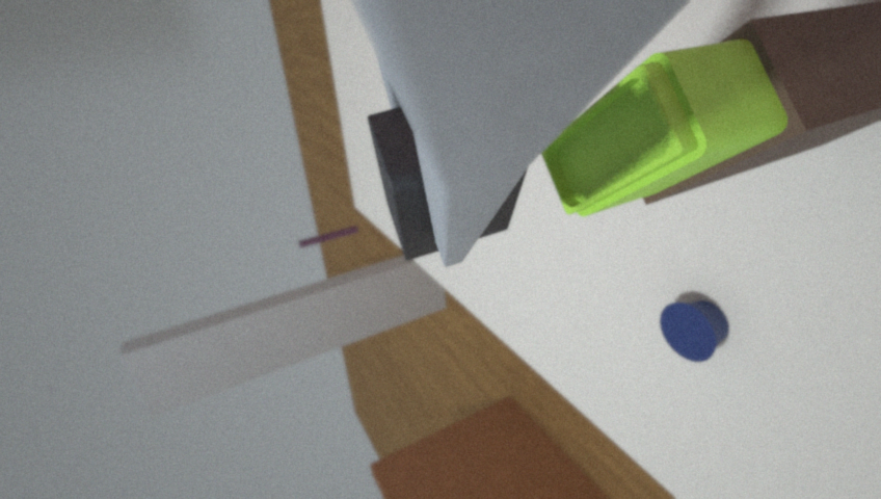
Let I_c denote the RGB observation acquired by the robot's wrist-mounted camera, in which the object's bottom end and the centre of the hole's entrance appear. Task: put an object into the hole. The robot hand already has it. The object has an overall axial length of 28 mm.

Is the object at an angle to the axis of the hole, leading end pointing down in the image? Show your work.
Leading end at (504, 164)
20 mm back along its center line: (423, 188)
If it were straight, that would be at (428, 183)
The difference has a component of 3.3 px down in the image
At about 4.49 px/mm, that's 3.3 / 4.49 = 0.7 mm
Its rear end leans asin(0.7 / 20) = 2° that way, so its leading end points up in the image
Answer: no

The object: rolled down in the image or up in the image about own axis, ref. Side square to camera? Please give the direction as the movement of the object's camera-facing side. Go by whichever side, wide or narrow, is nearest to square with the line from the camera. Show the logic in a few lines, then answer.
Across its leading end, its midline runs from (490, 132) to (518, 198)
Square to the camera, that would run from (493, 124) to (514, 203)
So it's rolled about 28° up in the image
Answer: up

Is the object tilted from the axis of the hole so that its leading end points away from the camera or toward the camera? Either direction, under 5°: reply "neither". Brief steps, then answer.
If it were straight, the object would be seen about 57° from end-on
It's seen about 74° from end-on
Its rear end leans 74 - 57 = 17° away from the camera, so its leading end points toward the camera
Answer: toward

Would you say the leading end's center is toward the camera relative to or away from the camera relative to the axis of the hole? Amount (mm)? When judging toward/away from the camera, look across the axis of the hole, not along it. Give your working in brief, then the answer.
Leading end at (504, 164), hole at (598, 150)
Gap along the axis ≈ 32.4 mm
Pushed straight in, it lands at (606, 138)
Its miss has a component of 9.9 px toward the camera
Scale that way ≈ 2.8 px/mm
Offset = 9.9 / 2.8 = 3.5 mm
Answer: toward, 3.5 mm

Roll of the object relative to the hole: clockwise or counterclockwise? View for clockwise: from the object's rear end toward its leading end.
counterclockwise
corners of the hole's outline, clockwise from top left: (542, 151), (639, 70), (675, 149), (567, 210)
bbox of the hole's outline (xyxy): [542, 70, 675, 210]
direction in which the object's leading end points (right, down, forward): [0.95, -0.30, 0.11]
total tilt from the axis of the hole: 17°
